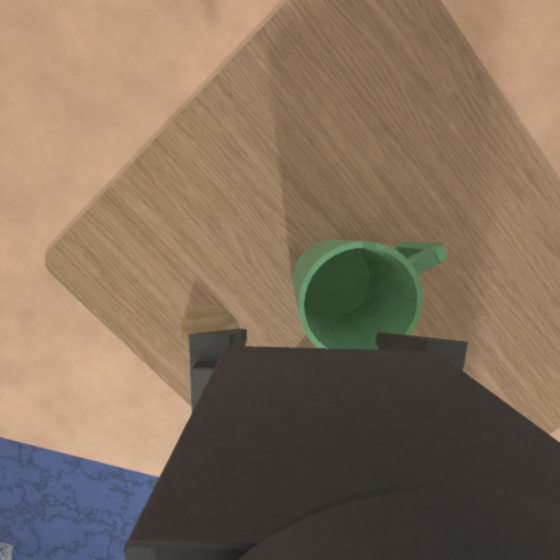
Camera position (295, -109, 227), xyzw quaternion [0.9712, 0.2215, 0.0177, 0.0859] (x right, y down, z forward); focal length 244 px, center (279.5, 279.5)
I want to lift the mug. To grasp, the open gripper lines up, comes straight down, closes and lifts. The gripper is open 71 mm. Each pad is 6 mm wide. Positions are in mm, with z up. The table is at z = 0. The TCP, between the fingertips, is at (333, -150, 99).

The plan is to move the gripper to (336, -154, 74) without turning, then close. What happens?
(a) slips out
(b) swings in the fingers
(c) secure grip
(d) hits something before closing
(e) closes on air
c

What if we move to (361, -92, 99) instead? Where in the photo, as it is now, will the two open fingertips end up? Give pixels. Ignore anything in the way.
(340, 261) and (476, 265)

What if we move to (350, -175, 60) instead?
(260, 351) and (357, 354)

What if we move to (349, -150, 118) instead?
(272, 363) and (419, 367)

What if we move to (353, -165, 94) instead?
(268, 366) and (389, 369)
